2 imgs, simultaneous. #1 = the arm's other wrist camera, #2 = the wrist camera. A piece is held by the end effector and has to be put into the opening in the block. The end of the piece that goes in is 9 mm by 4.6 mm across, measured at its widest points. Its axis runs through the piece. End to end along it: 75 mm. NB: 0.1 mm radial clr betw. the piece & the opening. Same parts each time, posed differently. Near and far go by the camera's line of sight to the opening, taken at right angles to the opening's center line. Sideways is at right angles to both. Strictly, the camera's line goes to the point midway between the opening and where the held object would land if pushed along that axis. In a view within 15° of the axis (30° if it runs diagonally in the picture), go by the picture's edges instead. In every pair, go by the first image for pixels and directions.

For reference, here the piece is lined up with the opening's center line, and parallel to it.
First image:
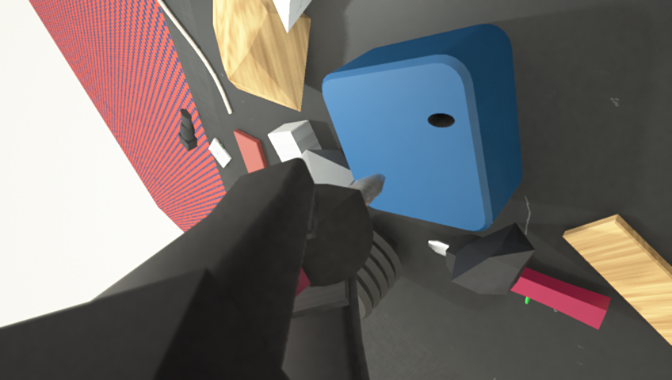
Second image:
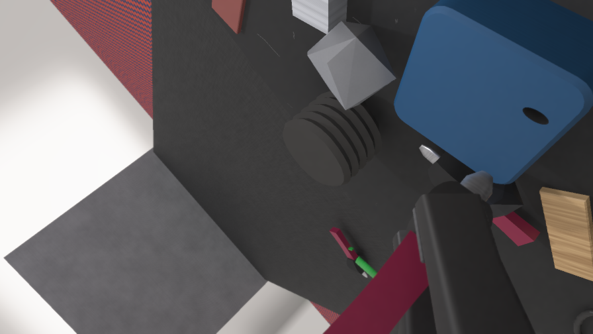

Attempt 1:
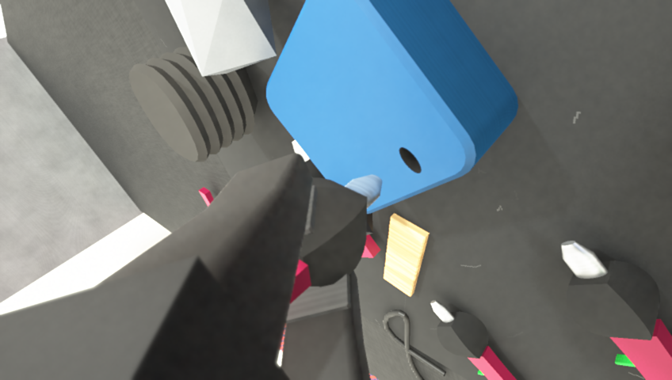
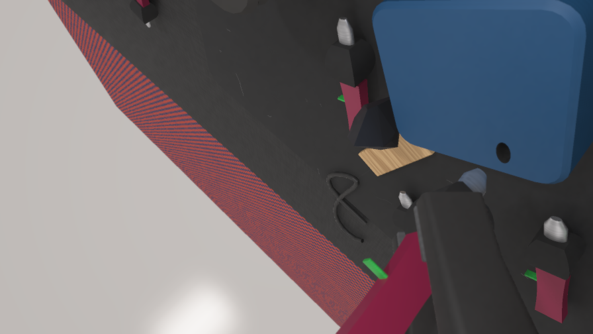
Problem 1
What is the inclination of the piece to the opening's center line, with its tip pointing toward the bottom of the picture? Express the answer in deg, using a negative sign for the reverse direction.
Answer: 0.0
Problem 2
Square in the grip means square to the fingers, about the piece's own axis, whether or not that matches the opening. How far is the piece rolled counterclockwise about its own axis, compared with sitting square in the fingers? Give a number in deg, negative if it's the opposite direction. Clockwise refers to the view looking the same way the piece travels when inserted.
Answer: -19.8
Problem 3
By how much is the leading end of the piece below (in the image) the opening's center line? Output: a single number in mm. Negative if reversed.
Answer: -2.7
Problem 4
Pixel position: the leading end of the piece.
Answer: (375, 178)
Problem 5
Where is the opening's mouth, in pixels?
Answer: (410, 160)
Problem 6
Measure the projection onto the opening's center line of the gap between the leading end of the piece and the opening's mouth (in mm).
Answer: 13.6

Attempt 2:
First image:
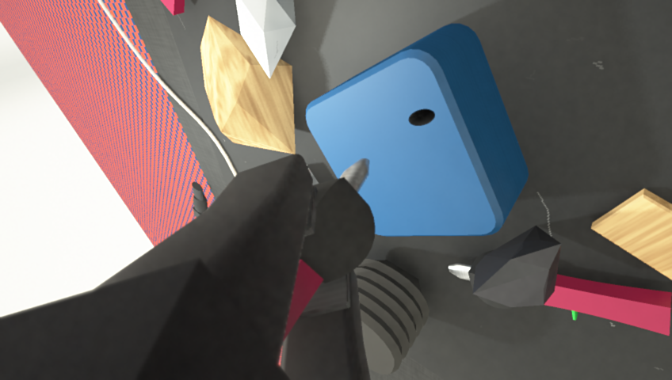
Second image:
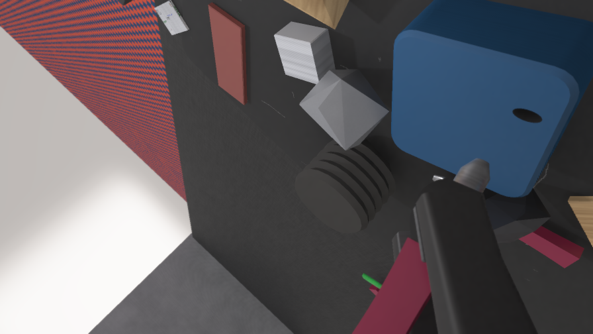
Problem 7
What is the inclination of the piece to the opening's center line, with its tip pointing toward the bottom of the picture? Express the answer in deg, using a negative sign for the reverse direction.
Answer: -12.9
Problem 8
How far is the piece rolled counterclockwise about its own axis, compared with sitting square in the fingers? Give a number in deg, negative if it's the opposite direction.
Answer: 15.2
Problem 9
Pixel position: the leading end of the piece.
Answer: (363, 161)
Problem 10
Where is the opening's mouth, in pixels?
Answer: (421, 117)
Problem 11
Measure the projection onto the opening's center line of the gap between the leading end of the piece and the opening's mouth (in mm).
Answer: 25.8

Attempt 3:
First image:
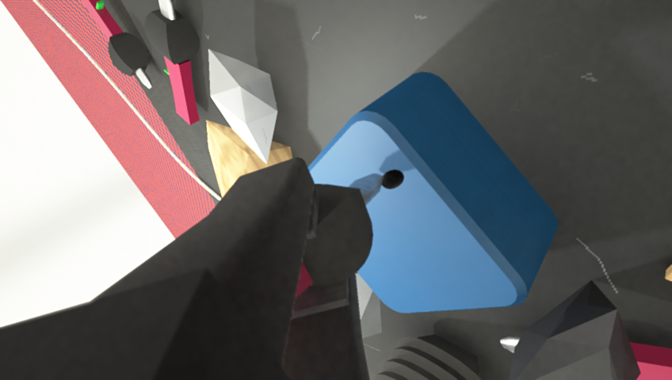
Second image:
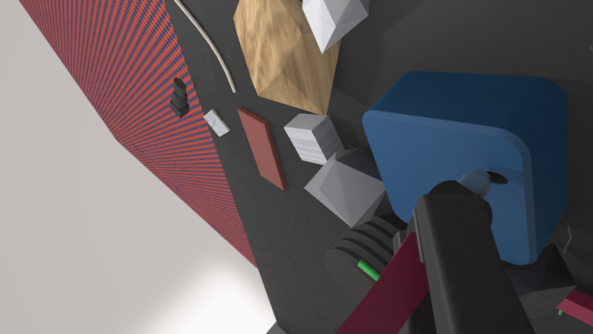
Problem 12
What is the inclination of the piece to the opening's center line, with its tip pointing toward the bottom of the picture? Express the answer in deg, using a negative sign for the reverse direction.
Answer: -0.7
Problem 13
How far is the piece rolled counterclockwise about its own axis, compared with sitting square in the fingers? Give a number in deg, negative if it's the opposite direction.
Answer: 0.0
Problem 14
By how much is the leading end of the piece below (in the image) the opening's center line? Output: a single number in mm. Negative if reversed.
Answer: -3.3
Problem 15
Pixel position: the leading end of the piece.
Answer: (376, 176)
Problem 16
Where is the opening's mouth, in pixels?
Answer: (391, 179)
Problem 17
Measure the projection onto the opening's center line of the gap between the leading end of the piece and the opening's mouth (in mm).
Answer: 1.8
